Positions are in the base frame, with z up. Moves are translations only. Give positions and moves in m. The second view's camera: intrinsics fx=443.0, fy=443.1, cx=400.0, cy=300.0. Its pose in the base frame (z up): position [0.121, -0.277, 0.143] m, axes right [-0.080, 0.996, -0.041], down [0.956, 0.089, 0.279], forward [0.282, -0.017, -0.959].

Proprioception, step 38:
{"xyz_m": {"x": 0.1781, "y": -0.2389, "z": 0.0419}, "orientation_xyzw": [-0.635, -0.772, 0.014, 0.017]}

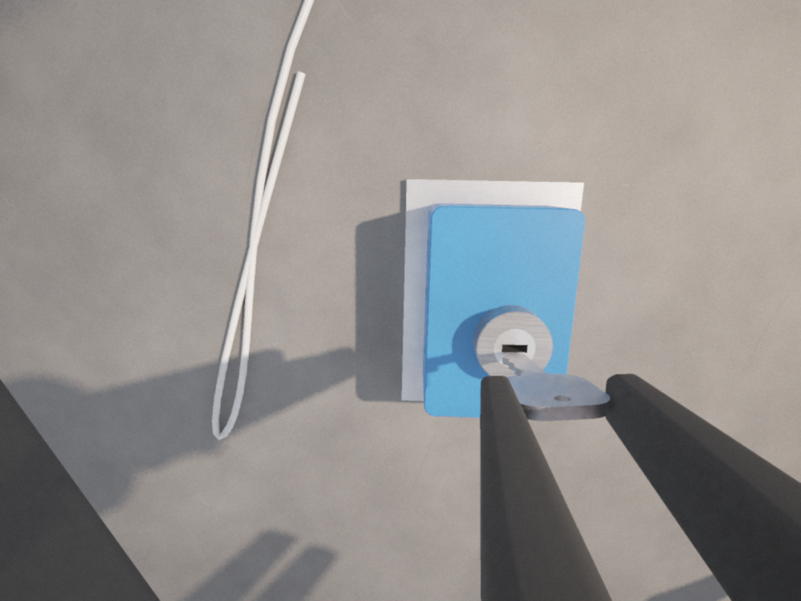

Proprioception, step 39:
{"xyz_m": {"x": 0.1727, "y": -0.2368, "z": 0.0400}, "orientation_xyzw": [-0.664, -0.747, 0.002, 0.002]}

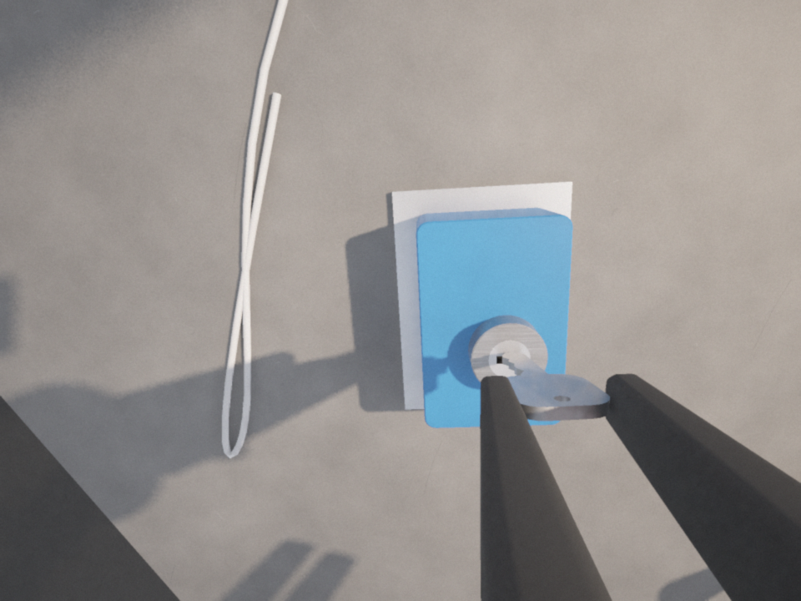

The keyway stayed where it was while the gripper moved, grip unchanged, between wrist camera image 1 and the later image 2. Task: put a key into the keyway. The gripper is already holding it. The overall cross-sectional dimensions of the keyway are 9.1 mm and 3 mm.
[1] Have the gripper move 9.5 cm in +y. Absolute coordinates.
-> {"x": 0.1727, "y": -0.1418, "z": 0.0400}
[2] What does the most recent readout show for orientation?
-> [-0.664, -0.747, 0.002, 0.002]
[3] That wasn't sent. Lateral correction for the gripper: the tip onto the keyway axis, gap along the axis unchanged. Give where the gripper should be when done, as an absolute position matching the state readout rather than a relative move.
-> {"x": 0.1743, "y": -0.2366, "z": 0.0400}
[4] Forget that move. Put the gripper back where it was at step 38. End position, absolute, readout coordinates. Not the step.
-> {"x": 0.1781, "y": -0.2389, "z": 0.0419}
